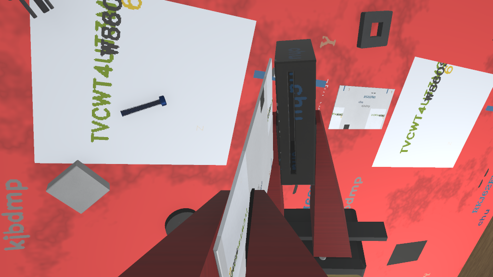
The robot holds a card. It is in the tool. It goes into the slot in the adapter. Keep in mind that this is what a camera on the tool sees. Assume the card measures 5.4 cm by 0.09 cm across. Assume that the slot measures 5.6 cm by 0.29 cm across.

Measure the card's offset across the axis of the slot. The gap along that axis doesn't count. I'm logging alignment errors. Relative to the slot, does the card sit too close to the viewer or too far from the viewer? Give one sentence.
It sits too close to the viewer.
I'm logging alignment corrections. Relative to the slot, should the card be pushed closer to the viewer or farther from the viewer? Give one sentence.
It should be pushed farther from the viewer.
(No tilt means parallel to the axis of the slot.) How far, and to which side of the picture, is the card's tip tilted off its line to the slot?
5° to the right
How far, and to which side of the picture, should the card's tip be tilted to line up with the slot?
5° to the left
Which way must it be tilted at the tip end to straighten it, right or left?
left
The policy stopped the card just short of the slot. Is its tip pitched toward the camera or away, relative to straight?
Its tip is pitched toward the camera.
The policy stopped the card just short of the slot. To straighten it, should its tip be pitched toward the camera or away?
Its tip should be pitched away from the camera.
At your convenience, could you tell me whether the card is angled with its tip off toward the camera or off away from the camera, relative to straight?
Toward
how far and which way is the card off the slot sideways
10 mm left
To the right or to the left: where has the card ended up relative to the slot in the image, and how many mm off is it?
To the left, 10 mm
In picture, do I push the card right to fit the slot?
Yes
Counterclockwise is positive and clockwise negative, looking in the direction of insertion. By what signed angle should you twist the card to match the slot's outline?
+3°
